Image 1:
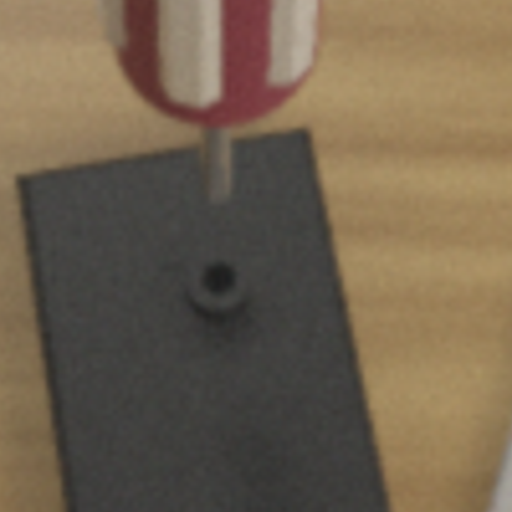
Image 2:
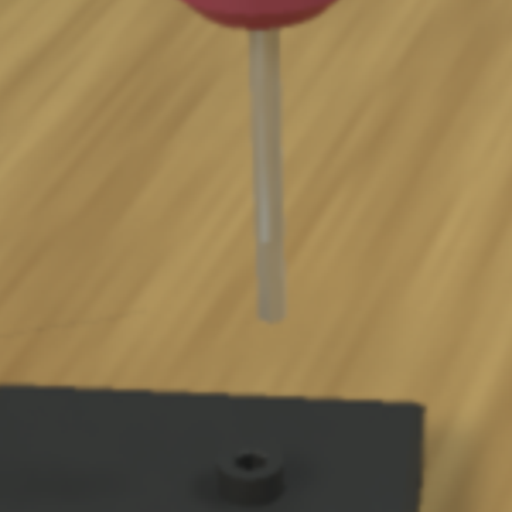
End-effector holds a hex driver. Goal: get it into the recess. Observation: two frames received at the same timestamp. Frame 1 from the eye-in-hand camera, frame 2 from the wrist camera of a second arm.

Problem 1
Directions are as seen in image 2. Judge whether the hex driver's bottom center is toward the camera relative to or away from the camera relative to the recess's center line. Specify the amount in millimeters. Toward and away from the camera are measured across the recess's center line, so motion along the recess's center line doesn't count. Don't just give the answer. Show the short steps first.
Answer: Image 2: bottom at [271, 317], recess at [250, 460]
Image 1: bottom at [215, 190], recess at [218, 278]
Let g be the gap along the axis, d the offset away from image 2's camera, and s the offset to the right in image 2
s ≈ 2.8 mm
In image 2 it looks 15.3 mm out along the axis: 0.83 g + 0.56 d = 15.3
In image 1 it looks -0.3 mm across the axis (right is positive): -0.95 d - 0.3 s = -0.3
Solving: g = 18.8 mm, d = -0.6 mm
Final answer: 0.6 mm toward
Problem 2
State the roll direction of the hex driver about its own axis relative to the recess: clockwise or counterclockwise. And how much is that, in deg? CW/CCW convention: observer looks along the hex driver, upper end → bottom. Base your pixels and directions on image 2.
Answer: Hard to tell from this view: somewhere between 36° clockwise and 7° counterclockwise. A closer look or another angle would help.
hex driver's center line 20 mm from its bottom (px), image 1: [215, 115]
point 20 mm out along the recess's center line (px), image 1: [218, 212]
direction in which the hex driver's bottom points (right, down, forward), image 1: [0.00, 0.52, 0.85]
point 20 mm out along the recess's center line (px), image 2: [244, 306]
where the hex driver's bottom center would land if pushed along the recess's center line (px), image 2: [276, 462]
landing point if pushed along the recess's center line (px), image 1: [215, 253]
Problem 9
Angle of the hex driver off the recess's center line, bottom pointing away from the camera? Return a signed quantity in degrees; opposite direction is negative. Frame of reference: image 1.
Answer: 0
